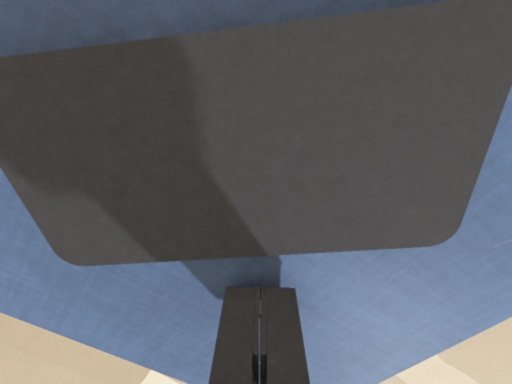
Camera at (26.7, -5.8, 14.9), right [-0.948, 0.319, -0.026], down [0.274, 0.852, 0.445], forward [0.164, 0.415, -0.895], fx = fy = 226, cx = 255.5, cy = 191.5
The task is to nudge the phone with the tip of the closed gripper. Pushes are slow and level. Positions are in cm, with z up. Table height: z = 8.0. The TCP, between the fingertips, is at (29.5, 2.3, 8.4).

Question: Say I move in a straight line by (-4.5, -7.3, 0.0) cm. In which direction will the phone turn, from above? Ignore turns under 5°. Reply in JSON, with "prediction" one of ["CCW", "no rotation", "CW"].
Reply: {"prediction": "CCW"}

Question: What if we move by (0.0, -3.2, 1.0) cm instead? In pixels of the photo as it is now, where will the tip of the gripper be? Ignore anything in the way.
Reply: (229, 269)
